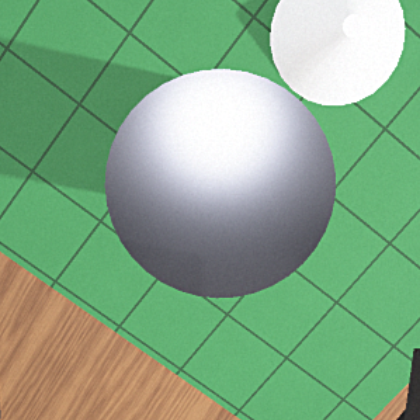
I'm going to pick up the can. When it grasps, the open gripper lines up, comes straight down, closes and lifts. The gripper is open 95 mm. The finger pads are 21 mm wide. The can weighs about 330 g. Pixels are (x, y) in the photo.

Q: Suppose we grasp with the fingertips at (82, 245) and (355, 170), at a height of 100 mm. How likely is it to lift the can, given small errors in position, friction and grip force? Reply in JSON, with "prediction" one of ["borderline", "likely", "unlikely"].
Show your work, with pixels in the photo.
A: Way in: clear.
The fingers overlap it by 22 mm from their tips.
Width at the pads: 65 mm
Once gripped, the pads press on it head-on.
Weight: about 330 g
Center of mass: (220, 165), 9 mm horizontally from the middle of where it's gripped
The pads can hold that.
Answer: {"prediction": "likely"}
